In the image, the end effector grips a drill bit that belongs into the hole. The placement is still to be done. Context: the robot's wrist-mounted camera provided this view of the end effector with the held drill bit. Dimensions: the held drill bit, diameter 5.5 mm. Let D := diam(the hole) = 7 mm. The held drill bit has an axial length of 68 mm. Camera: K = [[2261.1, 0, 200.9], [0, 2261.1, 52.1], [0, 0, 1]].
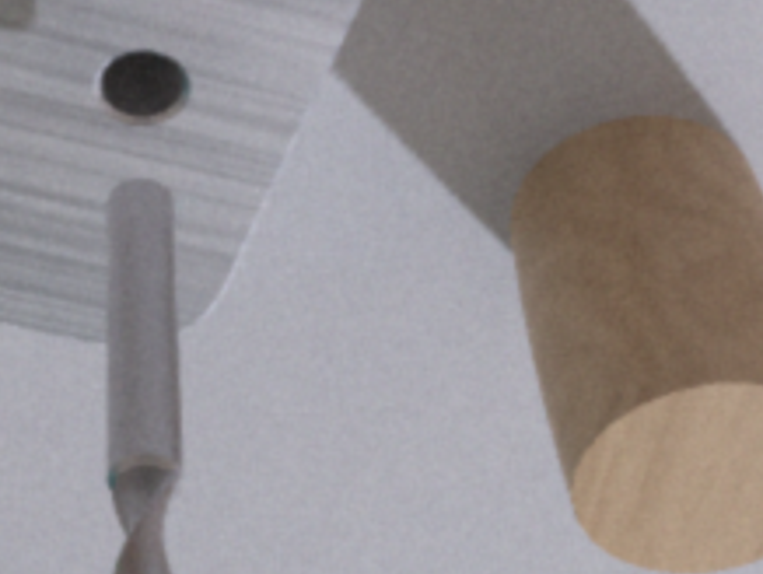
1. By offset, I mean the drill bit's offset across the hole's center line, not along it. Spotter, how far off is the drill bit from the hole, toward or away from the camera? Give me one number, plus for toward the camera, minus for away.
-4.8 mm
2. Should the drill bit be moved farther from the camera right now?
No
